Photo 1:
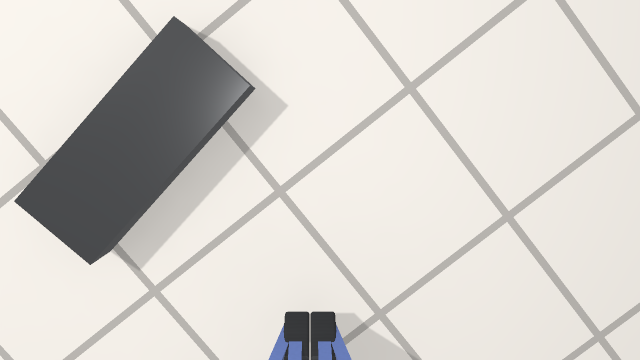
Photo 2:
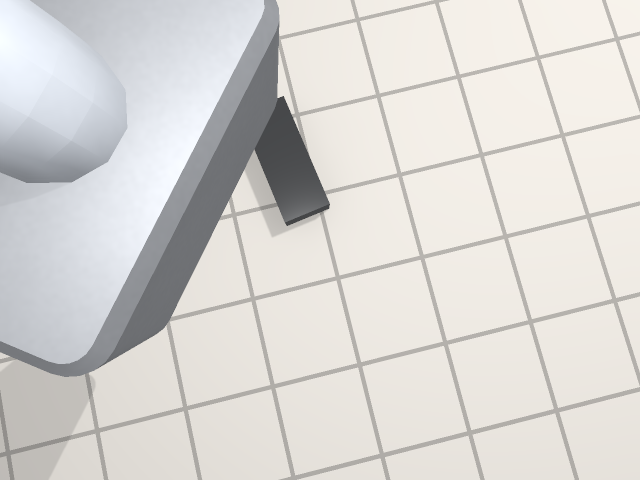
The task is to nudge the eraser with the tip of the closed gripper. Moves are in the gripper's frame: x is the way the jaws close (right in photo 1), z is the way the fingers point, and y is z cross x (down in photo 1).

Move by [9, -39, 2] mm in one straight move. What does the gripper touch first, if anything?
Nothing

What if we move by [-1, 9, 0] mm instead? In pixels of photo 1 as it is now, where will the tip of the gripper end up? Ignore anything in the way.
[304, 354]
